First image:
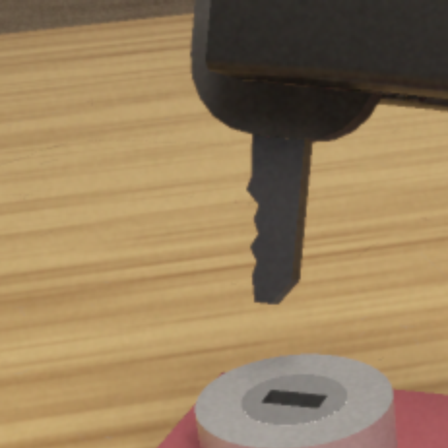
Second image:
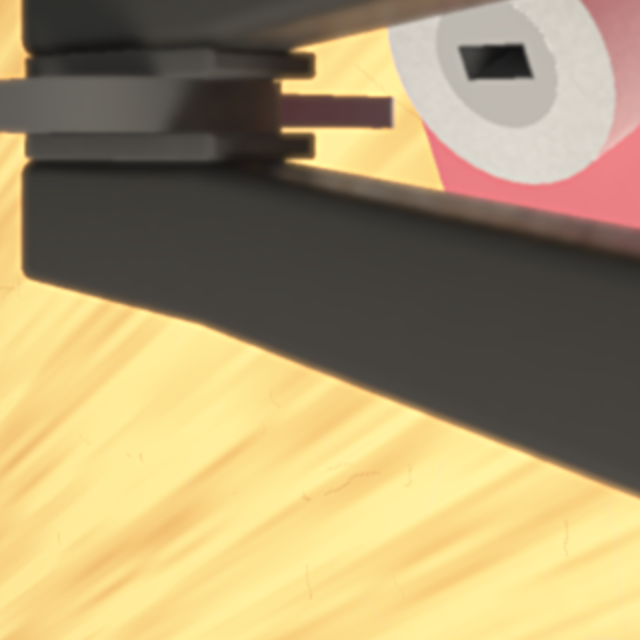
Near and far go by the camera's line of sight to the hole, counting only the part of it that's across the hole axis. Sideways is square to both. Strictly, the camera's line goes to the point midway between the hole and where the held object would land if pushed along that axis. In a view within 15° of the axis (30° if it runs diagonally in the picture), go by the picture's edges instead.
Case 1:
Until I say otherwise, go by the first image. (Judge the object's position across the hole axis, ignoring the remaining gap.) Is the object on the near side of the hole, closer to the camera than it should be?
No

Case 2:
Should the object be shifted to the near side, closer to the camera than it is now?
Yes

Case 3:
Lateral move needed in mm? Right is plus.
1.9 mm

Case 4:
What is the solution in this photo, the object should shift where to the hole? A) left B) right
B

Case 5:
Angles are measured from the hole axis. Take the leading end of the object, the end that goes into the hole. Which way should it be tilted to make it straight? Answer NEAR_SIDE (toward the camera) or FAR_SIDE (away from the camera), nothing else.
FAR_SIDE

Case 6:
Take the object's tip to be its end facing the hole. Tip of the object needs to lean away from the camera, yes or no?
Yes

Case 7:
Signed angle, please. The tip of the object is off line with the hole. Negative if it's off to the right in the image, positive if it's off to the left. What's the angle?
12°

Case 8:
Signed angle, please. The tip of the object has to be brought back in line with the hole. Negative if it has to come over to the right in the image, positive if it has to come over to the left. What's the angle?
-12°
